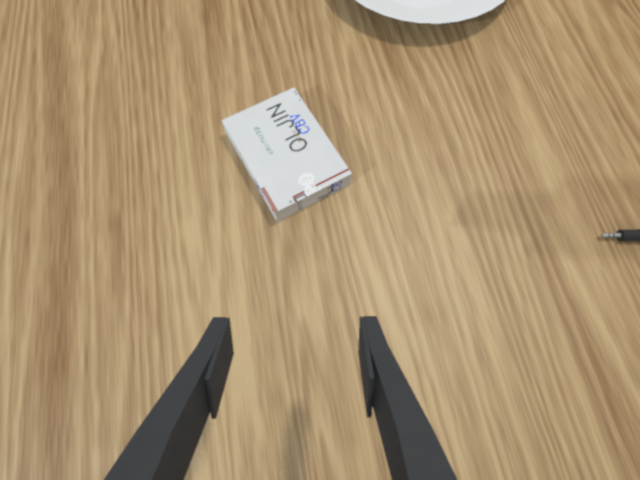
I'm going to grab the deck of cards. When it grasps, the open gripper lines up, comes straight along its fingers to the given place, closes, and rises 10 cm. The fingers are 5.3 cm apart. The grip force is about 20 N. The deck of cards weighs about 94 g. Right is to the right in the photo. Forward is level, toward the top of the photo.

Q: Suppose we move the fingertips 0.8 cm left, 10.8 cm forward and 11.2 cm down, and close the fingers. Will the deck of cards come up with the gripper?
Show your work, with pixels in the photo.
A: Open fingertips: (261, 210) and (330, 209)
Their height above the table: 1.0 cm
Way in: clear.
The fingers overlap it by 0.9 cm from their tips.
They meet a corner or a slope.
That's too steep for friction to hold.
Answer: No
